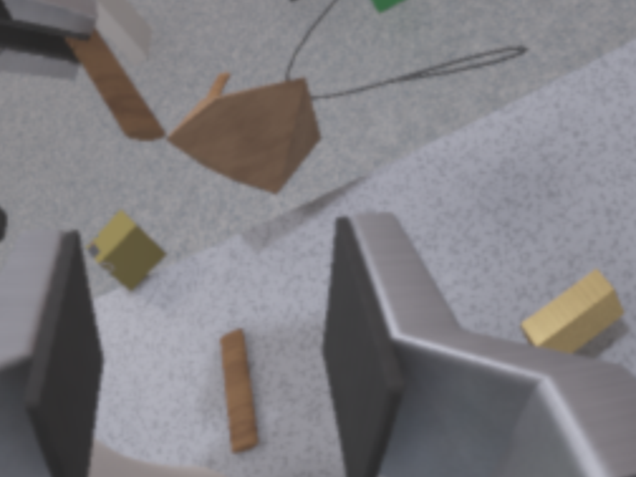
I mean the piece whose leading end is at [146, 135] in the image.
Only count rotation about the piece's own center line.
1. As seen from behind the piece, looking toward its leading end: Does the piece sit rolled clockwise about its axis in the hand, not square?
No
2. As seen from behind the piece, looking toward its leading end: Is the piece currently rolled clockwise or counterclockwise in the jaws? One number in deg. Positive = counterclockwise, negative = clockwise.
11
